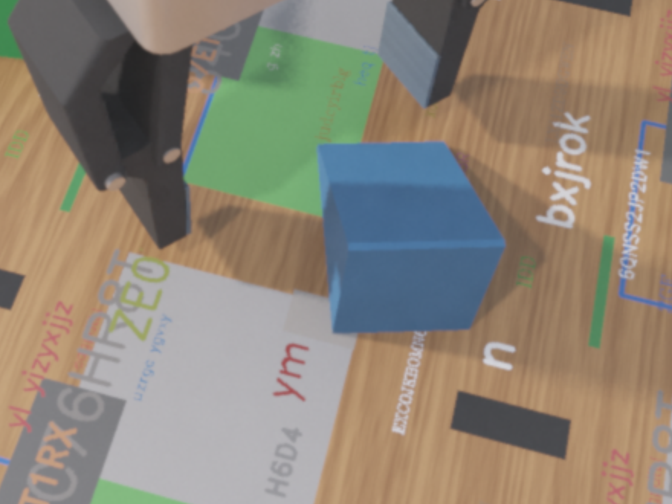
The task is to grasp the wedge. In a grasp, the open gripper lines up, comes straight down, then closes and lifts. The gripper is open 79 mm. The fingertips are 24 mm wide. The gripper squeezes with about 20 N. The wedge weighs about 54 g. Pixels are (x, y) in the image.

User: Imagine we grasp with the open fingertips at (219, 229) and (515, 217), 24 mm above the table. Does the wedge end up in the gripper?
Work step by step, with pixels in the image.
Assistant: Way in: clear.
The fingers overlap it by 19 mm from their tips.
Width at the pads: 37 mm
Once gripped, the pads press on it head-on.
Weight: about 54 g
Center of mass: (400, 234), 1 mm horizontally from the middle of where it's gripped
The pads can hold that.
Answer: Yes
